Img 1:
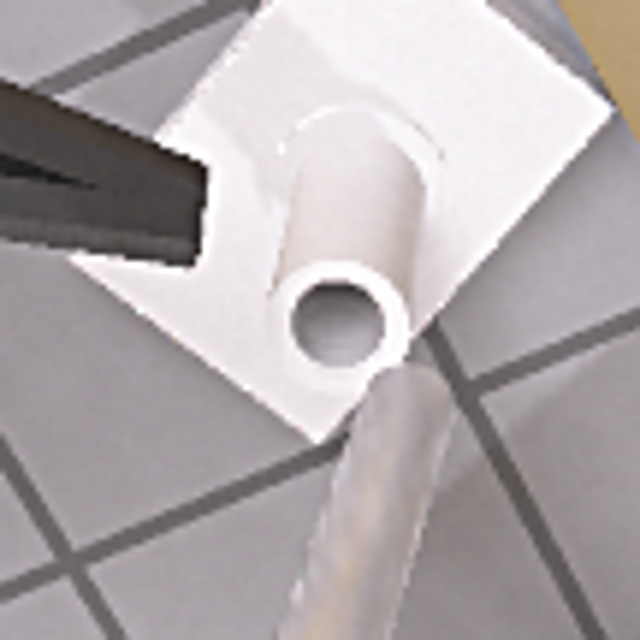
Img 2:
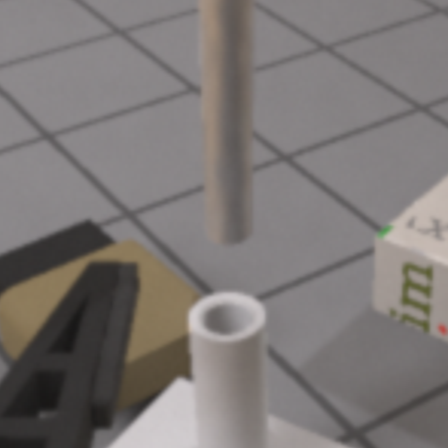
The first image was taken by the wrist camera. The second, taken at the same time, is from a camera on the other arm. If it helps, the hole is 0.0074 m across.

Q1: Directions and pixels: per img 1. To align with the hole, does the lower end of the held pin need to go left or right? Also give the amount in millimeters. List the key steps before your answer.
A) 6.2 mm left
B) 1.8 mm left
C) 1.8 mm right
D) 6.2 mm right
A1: Tip at (409, 405), hole at (337, 327)
Gap along the axis ≈ 11.1 mm
Pushed straight in, it lands at (416, 344)
Its miss has a component of 80.9 px right
Scale that way ≈ 12.98 px/mm
Offset = 80.9 / 12.98 = 6.2 mm
Final answer: A
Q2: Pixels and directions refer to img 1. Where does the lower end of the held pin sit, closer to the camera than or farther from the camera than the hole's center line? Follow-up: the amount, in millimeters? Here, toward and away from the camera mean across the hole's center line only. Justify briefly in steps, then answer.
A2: Img 1: tip at (409, 405), hole at (337, 327)
Img 2: tip at (229, 229), hole at (227, 316)
Let g be the gap along the axis, d the offset away from img 1's camera, and s the offset to the right in img 1
s ≈ 6.2 mm
In img 1 it looks 4.7 mm out along the axis: 0.41 g + 0.91 d - 0.03 s = 4.7
In img 2 it looks 12.5 mm out along the axis: 0.78 g - 0.05 d + 0.62 s = 12.5
Solving: g = 11.1 mm, d = 0.4 mm
Final answer: farther, 0.4 mm
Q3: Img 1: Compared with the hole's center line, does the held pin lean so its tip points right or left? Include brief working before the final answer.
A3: Tip at (409, 405)
30 mm back along its center line: (346, 600)
If it were straight, that would be at (386, 594)
The difference has a component of 38.7 px left
At about 14.93 px/mm, that's 38.7 / 14.93 = 2.6 mm
Its tail end leans asin(2.6 / 30) = 5° that way, so its tip points right
Final answer: right
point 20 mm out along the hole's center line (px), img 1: (318, 439)
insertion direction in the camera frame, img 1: [0.00, -0.51, 0.86]
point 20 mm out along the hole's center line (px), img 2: (221, 201)
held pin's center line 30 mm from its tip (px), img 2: (227, 51)
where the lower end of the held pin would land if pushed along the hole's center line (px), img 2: (231, 290)
